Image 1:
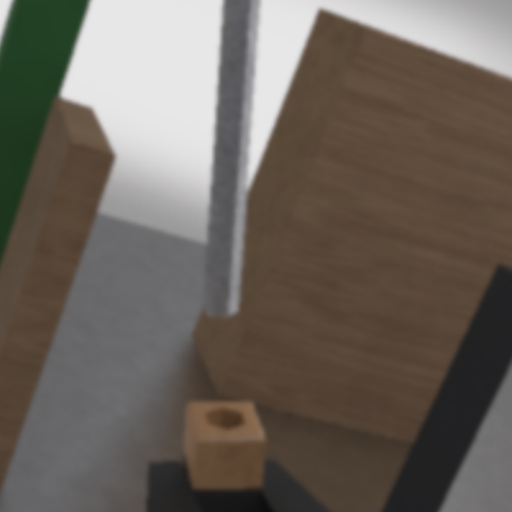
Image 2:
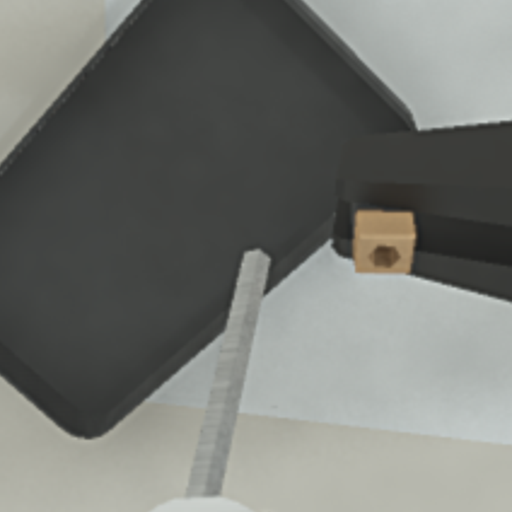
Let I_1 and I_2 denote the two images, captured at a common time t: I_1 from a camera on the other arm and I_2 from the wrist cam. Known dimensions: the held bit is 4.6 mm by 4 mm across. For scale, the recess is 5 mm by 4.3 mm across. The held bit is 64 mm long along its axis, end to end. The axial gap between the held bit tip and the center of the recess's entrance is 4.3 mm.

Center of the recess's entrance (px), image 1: (225, 418)
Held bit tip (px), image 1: (220, 312)
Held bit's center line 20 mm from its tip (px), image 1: (230, 159)
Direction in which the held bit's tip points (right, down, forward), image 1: [-0.05, 0.96, 0.27]
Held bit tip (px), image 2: (256, 260)
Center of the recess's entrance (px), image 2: (384, 256)
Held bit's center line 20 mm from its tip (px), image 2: (236, 348)
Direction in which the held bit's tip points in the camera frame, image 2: [0.25, -0.64, 0.72]
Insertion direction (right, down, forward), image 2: [0.16, -0.66, 0.73]
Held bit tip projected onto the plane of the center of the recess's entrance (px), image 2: (257, 242)
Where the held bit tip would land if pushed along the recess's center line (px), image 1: (217, 342)
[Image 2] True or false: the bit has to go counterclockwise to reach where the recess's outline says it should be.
False.
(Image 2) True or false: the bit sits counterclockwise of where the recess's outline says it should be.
True.
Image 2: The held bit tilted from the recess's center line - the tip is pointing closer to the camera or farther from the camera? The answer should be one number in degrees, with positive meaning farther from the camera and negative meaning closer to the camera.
1
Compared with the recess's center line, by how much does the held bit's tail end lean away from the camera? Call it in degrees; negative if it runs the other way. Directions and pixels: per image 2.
-1
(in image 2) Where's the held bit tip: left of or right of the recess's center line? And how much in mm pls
19 mm left
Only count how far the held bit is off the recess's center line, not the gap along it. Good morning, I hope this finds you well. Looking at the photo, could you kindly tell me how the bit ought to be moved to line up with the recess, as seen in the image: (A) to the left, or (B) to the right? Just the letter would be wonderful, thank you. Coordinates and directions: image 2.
B
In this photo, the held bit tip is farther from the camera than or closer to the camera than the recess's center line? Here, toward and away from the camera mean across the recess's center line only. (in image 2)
Closer
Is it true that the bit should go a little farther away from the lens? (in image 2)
Yes
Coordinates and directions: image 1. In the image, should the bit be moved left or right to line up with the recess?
Right
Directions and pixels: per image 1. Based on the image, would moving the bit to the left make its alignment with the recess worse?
Yes
